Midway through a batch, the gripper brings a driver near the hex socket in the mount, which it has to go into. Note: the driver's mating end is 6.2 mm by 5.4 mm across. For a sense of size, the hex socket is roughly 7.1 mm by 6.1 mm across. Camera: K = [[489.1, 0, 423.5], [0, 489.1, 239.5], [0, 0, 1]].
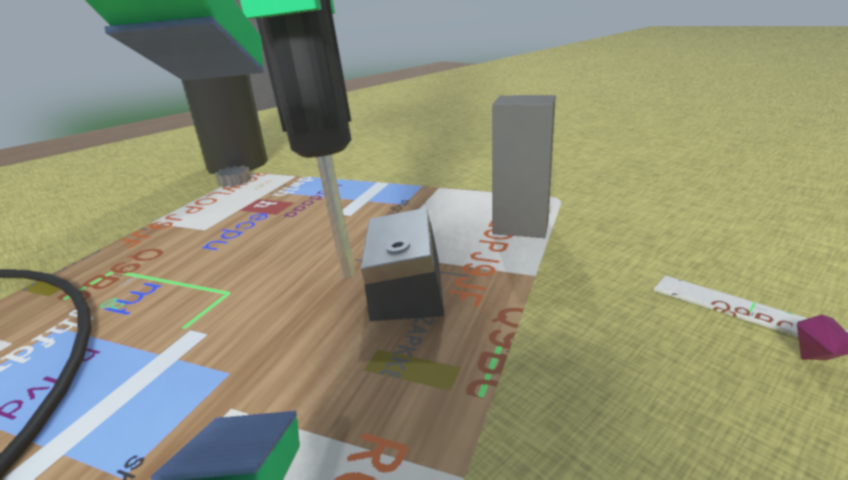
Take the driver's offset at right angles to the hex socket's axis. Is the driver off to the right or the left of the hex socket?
It's off to the left.
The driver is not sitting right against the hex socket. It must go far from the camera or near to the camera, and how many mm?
Far from the camera, by 31.9 mm.
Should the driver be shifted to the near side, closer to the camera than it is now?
No
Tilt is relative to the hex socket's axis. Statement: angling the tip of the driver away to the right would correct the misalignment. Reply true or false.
true
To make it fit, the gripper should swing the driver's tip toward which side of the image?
Right
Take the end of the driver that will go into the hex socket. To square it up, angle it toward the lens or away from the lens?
Away from the lens
